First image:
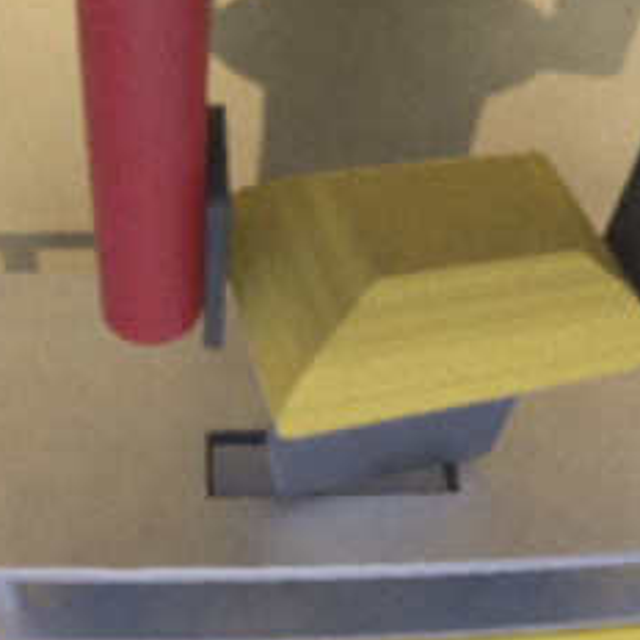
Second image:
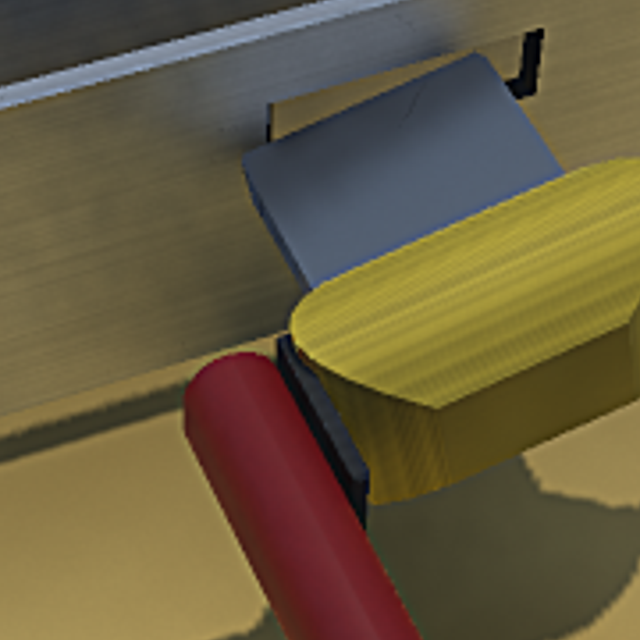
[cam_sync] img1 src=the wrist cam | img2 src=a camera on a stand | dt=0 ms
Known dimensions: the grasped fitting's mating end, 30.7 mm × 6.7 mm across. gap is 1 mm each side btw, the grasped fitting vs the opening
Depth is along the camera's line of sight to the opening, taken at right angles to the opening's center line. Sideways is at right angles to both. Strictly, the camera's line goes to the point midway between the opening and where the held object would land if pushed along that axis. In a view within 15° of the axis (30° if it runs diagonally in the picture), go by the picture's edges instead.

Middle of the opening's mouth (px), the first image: [332, 462]
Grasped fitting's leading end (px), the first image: [379, 456]
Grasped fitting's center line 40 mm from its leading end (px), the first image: [443, 250]
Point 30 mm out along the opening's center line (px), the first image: [366, 320]
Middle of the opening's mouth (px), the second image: [405, 99]
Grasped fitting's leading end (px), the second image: [363, 121]
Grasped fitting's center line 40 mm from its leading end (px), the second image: [515, 366]
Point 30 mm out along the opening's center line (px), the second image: [518, 276]
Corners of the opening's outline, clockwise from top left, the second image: [276, 108], [536, 35], [528, 90], [274, 163]
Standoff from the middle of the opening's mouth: 1.9 mm
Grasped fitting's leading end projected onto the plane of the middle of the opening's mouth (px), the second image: [356, 110]
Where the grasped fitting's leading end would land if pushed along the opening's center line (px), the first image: [377, 464]

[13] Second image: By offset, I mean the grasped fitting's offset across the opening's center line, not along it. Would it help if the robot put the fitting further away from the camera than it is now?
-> Yes

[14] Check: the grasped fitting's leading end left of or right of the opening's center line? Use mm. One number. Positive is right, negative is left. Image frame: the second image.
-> -5.4

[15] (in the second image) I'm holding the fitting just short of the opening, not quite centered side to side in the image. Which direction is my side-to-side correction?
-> Rightward.

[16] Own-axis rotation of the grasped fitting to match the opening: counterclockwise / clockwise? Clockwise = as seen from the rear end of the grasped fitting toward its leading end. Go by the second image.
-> Clockwise

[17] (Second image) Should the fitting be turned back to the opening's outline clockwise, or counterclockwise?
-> clockwise

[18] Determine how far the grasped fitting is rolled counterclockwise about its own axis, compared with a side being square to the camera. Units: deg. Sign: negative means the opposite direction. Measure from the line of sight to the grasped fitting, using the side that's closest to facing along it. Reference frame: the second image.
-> -13

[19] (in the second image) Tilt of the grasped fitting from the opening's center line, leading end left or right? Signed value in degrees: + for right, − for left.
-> 0

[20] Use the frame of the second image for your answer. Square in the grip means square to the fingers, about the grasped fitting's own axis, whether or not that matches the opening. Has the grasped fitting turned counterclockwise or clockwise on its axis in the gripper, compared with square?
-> Counterclockwise
